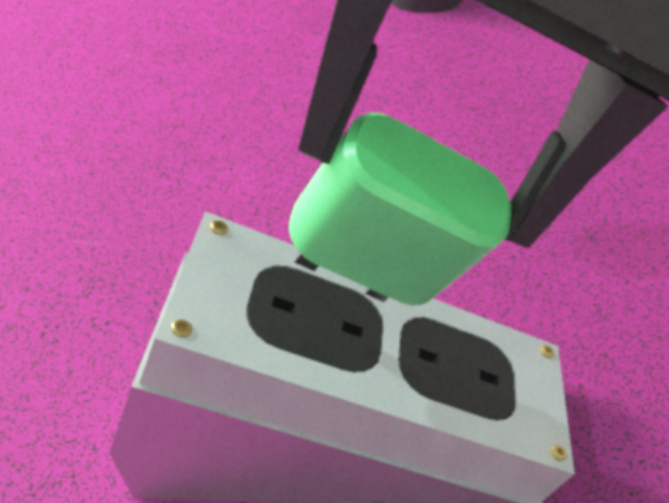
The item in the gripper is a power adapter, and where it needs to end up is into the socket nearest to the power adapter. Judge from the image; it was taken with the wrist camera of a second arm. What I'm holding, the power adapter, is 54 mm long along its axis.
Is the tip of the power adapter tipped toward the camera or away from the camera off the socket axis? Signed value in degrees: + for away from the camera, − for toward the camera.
14
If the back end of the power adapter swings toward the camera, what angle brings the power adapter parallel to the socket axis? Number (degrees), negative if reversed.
-14
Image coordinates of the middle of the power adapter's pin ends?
x=340, y=278
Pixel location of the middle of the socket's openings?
x=318, y=317
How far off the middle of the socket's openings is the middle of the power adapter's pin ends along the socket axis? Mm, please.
17.9 mm
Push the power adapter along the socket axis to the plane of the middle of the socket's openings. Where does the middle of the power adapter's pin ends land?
x=318, y=317
